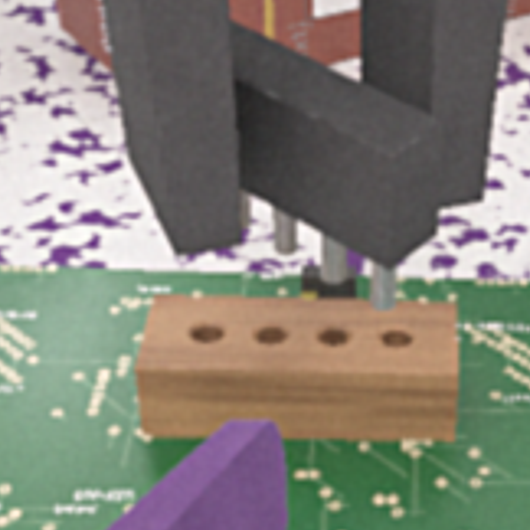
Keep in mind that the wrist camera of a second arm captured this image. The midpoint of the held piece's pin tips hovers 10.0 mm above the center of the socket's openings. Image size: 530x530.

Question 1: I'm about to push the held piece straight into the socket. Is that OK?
Not yet. Tilt the held piece's top 5° away from the camera, pivoting on its leading end. Roll it 39° counterclockwise, as seen from its top. Move the held piece 1.1 mm left and 1.7 mm toward the camera. Then guide it straight in.

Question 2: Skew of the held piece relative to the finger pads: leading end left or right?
right

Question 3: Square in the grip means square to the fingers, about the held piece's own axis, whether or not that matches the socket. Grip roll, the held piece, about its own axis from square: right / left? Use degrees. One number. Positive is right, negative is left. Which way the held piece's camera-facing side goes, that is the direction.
29

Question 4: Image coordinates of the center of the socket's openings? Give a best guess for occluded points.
(302, 333)

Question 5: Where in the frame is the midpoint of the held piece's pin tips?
(309, 261)

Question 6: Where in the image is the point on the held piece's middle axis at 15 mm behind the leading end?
(307, 163)

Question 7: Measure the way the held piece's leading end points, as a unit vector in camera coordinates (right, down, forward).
[-0.09, 0.74, 0.66]

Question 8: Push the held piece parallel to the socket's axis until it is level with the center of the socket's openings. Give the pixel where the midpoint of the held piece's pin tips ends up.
(311, 326)
